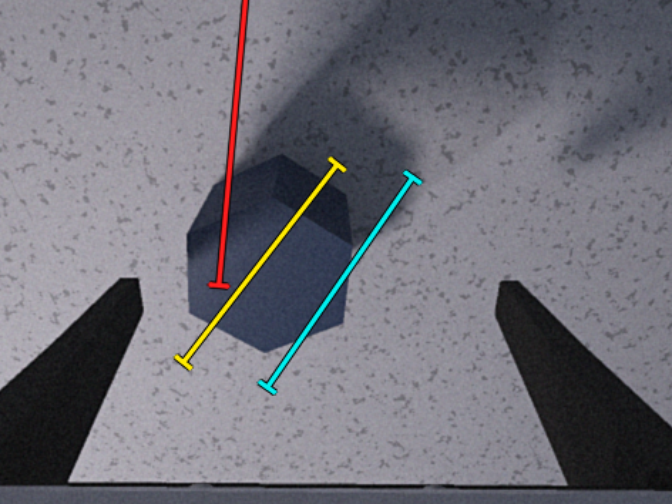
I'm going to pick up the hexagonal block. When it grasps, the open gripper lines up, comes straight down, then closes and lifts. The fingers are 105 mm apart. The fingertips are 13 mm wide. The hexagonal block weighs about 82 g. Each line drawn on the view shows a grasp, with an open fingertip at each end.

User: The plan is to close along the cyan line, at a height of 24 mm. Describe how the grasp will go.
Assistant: It slips out as the fingers close.
